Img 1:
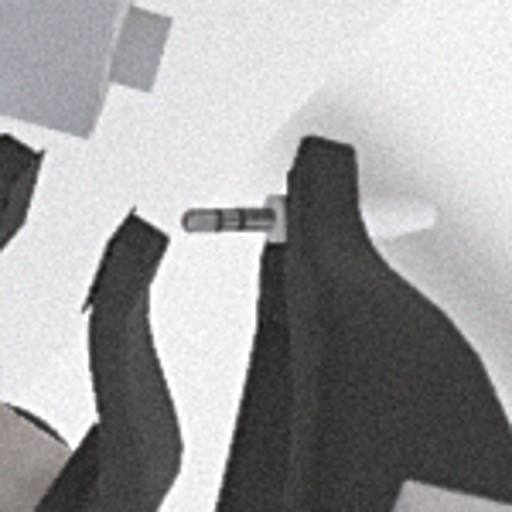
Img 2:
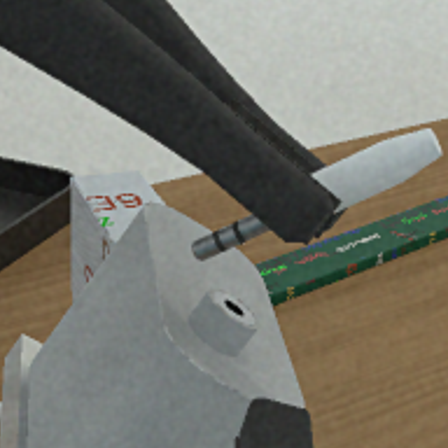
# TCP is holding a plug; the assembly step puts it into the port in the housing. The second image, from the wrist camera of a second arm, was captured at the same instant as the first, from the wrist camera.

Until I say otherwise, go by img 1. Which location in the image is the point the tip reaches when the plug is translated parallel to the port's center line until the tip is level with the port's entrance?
(118, 203)

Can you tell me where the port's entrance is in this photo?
(162, 55)

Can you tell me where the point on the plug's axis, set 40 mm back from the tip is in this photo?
(418, 212)

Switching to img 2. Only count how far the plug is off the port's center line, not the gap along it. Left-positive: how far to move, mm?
-11 mm

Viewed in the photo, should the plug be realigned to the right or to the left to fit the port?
Right

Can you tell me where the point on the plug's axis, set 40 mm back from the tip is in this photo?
(425, 146)

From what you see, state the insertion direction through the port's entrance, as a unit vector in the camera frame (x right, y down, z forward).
[-0.58, 0.78, 0.25]

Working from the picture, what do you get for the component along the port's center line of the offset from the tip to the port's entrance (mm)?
10 mm

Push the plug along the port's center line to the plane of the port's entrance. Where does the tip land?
(161, 298)

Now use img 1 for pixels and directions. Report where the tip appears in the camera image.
(184, 221)

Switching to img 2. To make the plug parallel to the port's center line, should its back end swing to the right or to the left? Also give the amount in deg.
Left, 27 degrees

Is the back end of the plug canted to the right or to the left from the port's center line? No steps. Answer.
Right

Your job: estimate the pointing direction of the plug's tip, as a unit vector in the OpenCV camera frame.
[-0.87, 0.40, 0.28]

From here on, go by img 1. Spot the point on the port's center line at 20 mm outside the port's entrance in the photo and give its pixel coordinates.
(299, 95)

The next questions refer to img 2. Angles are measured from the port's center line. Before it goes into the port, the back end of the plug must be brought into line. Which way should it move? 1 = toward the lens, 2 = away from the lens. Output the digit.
2

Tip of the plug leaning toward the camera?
No

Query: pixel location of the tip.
(195, 252)

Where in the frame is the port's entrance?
(234, 308)

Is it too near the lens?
Yes

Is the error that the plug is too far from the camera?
No

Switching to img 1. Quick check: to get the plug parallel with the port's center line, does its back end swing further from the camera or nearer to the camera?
Nearer

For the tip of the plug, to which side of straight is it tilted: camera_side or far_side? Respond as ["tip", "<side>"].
["tip", "camera_side"]
